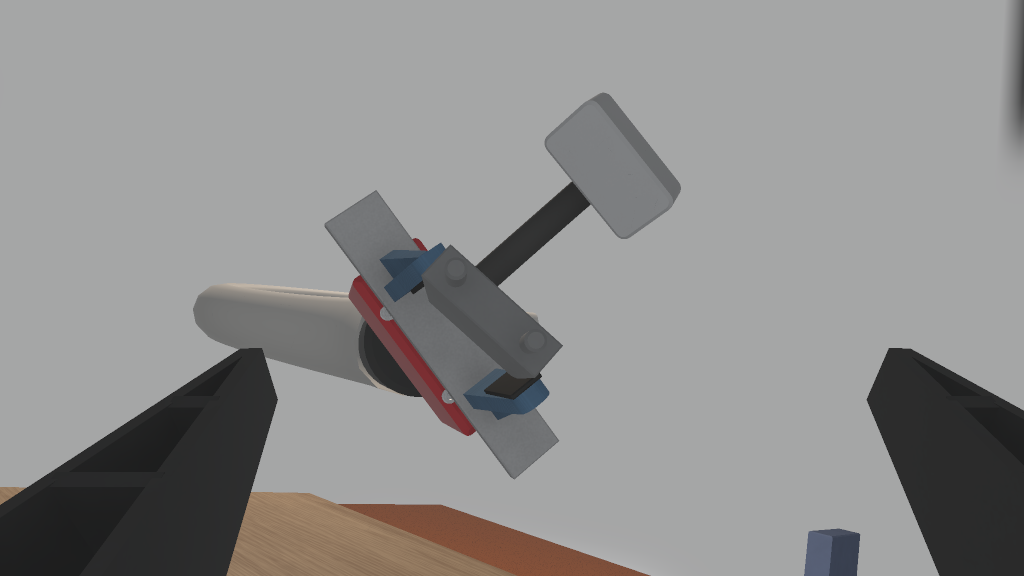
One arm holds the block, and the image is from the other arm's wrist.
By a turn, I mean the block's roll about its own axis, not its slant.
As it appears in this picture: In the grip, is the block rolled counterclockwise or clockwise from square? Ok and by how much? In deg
counterclockwise, 11.2°
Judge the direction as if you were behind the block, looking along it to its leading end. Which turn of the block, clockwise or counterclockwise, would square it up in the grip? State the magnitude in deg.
counterclockwise, 11.2°
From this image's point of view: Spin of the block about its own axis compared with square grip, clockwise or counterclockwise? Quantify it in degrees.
counterclockwise, 11.2°
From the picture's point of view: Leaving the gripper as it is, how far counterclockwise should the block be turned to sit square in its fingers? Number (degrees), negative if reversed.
-11.2
